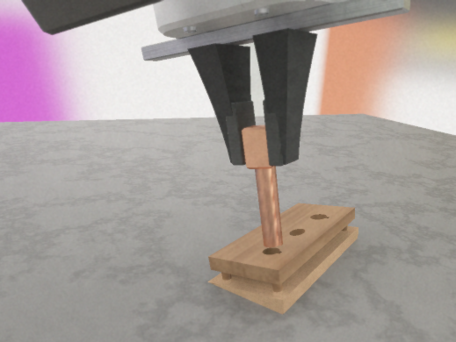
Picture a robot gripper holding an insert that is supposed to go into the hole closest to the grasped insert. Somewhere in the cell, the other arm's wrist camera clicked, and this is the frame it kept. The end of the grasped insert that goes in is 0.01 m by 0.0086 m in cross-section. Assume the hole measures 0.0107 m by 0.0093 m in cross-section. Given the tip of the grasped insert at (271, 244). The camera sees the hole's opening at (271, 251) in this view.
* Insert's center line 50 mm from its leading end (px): (261, 143)
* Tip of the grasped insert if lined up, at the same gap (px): (270, 243)
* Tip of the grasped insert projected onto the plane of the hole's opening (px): (272, 251)

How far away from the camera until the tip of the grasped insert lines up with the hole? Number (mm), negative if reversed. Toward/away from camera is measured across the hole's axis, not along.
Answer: 1.2

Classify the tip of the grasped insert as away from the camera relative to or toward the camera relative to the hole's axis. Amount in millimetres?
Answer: Toward, 1.2 mm

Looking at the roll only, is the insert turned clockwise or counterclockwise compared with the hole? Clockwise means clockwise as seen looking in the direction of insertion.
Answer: Counterclockwise

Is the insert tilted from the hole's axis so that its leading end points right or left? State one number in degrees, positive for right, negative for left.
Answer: 0
